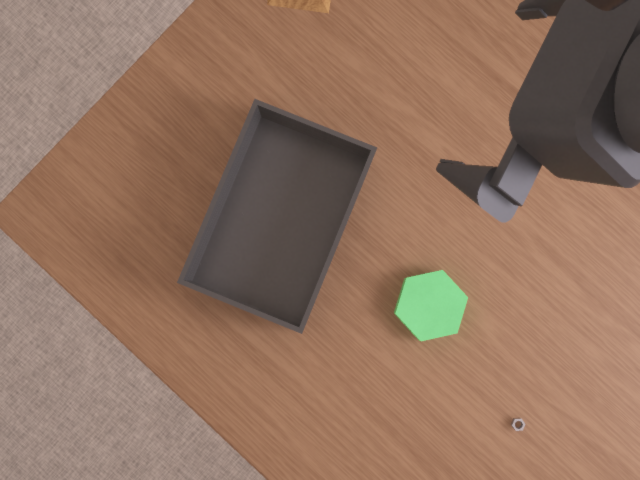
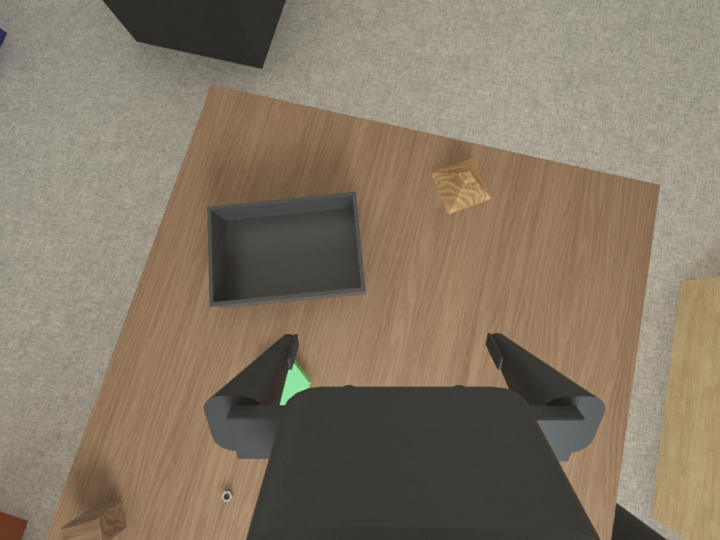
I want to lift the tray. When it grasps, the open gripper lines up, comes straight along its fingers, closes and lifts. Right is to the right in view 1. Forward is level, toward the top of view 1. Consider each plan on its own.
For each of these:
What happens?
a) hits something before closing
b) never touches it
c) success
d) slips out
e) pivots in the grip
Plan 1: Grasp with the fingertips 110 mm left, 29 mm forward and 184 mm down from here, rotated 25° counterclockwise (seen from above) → c
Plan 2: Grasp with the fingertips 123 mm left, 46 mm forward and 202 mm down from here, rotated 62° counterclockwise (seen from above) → a
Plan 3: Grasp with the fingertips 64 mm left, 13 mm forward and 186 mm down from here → c
